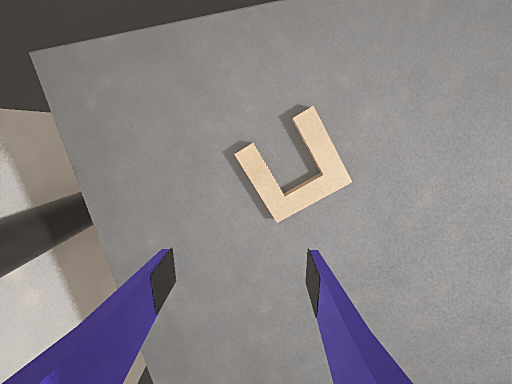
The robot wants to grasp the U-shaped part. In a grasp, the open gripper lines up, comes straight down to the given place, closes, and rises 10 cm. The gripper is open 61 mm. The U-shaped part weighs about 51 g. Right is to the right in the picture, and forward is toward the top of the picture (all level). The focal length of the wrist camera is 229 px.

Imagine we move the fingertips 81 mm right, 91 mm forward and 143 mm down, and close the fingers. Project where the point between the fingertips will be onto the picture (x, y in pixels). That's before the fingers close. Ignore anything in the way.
(337, 96)

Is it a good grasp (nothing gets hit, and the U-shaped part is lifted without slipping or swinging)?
No.
